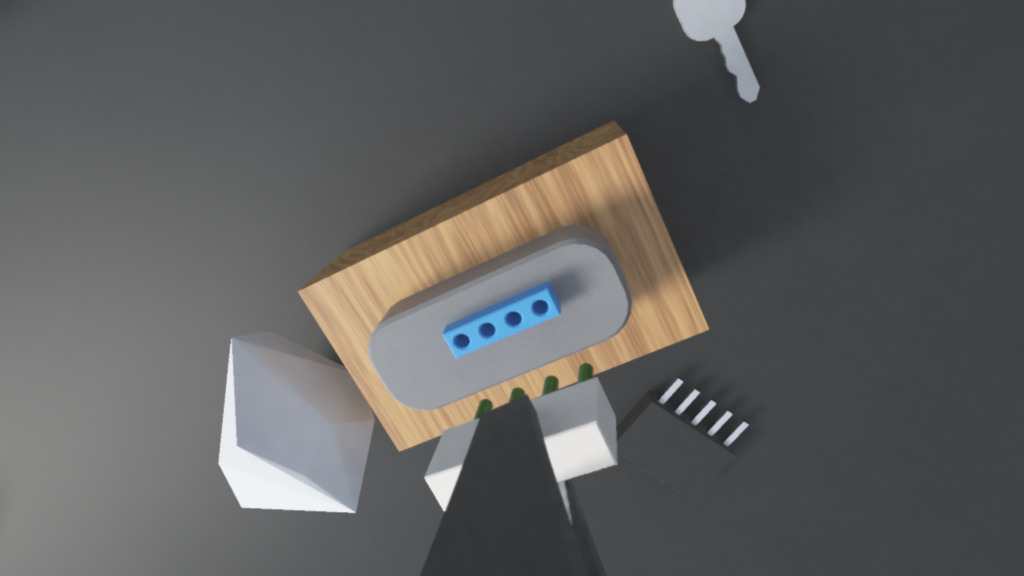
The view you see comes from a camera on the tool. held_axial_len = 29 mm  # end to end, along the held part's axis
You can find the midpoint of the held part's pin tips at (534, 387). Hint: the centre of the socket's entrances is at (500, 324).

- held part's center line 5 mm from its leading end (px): (532, 399)
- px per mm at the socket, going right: 3.7
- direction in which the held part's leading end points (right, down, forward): [0.13, -0.34, 0.93]
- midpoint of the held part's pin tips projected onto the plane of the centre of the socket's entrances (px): (539, 323)

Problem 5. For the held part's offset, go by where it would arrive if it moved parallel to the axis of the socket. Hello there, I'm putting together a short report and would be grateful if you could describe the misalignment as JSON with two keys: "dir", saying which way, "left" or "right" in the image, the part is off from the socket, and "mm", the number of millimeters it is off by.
{"dir": "right", "mm": 10.4}

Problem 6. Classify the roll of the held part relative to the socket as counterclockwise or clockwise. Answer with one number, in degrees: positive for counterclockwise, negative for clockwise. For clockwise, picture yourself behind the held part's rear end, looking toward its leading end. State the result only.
-1

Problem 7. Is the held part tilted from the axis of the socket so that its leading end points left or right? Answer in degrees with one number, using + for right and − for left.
+4

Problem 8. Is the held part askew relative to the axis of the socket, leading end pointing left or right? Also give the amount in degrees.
right, 4°

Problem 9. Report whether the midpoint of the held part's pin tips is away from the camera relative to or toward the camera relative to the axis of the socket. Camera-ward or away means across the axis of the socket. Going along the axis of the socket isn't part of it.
toward
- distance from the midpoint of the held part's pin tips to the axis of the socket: 10.6 mm
